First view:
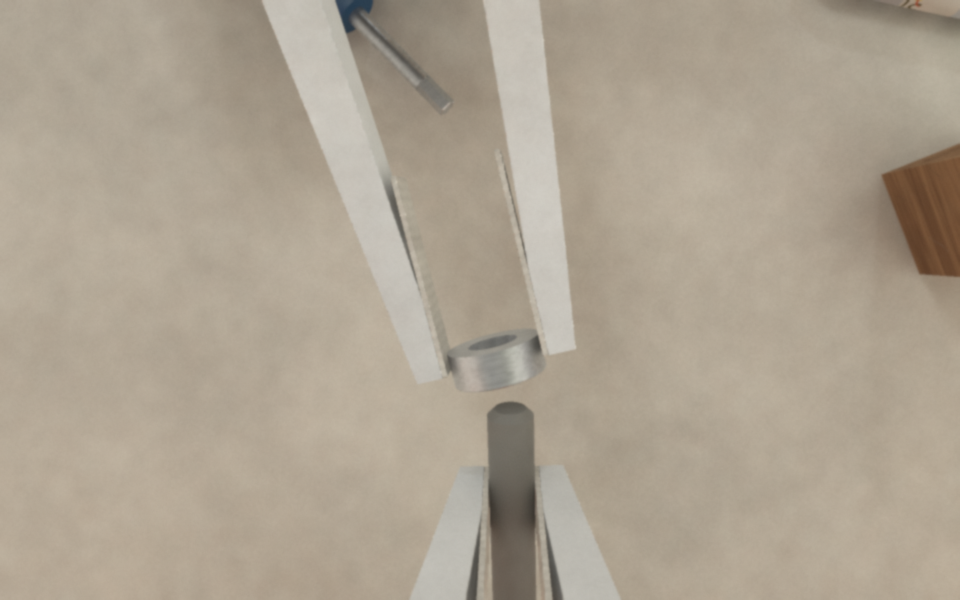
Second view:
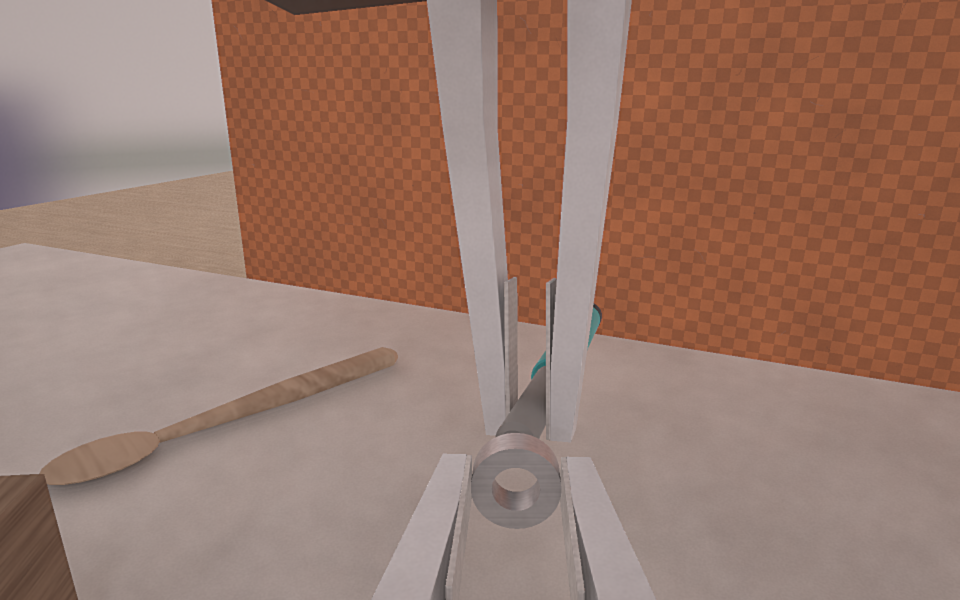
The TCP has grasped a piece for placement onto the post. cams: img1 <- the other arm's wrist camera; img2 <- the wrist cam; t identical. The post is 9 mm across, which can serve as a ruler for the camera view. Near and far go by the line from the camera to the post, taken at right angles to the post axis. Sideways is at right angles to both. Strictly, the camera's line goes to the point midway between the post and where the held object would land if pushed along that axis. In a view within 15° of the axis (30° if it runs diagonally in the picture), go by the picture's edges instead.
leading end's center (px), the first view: (501, 376)
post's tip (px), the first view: (510, 407)
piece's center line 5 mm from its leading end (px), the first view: (494, 351)
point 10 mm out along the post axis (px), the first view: (509, 358)
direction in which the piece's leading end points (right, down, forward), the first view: [0.24, 0.96, 0.12]
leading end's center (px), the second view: (516, 471)
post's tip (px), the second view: (513, 443)
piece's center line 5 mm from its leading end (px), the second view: (516, 484)
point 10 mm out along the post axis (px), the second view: (502, 462)
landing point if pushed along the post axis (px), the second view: (521, 461)
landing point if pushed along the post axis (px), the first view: (501, 399)
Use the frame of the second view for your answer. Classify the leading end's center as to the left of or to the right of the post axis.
right
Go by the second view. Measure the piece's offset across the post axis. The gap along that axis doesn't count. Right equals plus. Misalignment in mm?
3.3 mm
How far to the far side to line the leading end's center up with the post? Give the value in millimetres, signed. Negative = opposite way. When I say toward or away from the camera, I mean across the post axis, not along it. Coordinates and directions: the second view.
-2.8
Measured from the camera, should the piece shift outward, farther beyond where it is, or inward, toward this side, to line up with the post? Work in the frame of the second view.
Inward
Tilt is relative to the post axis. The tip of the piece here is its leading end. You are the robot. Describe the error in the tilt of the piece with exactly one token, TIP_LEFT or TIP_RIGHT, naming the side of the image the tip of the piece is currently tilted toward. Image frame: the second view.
TIP_LEFT
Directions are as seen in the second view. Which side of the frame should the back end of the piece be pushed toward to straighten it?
Left
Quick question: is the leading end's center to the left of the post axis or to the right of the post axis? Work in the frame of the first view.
left
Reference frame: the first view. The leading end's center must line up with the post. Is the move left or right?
right
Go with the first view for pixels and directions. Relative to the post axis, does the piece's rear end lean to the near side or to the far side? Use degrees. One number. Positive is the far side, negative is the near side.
6
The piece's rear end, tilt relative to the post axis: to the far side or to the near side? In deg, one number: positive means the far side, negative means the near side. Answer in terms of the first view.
6
